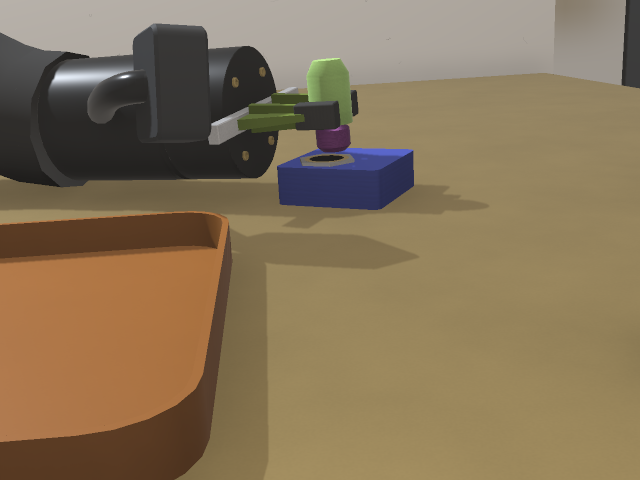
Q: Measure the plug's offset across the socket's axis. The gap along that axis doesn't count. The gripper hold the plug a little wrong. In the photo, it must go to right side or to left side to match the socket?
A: Left side
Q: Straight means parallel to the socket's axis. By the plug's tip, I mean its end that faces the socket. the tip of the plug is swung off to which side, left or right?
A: right
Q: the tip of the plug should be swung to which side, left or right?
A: left
